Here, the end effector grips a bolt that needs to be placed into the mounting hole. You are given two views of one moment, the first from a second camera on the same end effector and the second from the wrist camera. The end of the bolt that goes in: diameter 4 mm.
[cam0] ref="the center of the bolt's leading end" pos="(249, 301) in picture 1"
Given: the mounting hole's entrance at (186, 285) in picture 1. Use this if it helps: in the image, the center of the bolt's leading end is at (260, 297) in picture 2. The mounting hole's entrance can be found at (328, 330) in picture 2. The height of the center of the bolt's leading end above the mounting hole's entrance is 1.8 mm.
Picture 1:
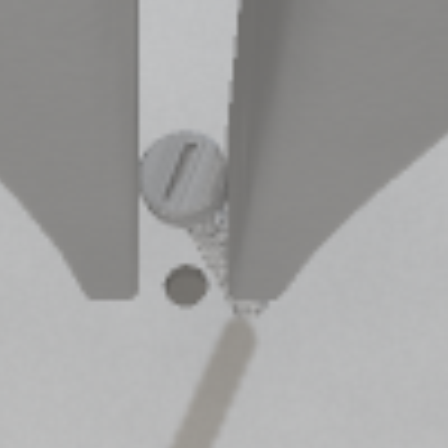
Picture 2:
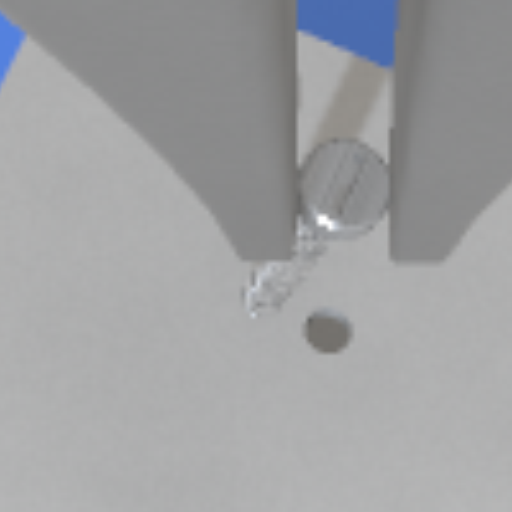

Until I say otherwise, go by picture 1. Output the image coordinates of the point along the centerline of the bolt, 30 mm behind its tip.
(186, 184)
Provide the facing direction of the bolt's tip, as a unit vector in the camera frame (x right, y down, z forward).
[0.24, 0.19, 0.95]
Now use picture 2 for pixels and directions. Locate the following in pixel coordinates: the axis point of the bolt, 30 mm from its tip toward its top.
(338, 194)
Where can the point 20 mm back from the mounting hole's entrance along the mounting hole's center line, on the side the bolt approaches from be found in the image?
(346, 266)
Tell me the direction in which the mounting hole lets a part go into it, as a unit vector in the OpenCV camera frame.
[-0.07, 0.18, 0.98]
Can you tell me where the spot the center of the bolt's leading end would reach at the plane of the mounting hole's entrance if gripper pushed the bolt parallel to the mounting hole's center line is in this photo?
(260, 303)
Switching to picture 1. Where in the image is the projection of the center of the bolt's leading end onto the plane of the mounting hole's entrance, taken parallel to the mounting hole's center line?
(249, 307)
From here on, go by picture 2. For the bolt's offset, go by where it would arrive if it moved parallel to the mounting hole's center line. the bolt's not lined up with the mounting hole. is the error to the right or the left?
to the left
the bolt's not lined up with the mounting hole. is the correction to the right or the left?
to the right
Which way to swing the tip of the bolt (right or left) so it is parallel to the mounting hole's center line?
Right
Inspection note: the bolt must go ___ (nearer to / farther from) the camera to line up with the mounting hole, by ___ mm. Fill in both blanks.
Nearer to, 1.3 mm
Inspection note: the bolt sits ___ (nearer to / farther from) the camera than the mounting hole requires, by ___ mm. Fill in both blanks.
Farther from, 1.3 mm
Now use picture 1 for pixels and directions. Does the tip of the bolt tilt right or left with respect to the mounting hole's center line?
Right
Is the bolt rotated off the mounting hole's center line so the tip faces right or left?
Right
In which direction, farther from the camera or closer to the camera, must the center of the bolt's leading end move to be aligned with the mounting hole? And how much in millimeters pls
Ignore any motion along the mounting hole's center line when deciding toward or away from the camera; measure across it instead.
Farther, 3.0 mm
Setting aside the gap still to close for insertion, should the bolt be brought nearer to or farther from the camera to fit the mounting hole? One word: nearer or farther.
farther
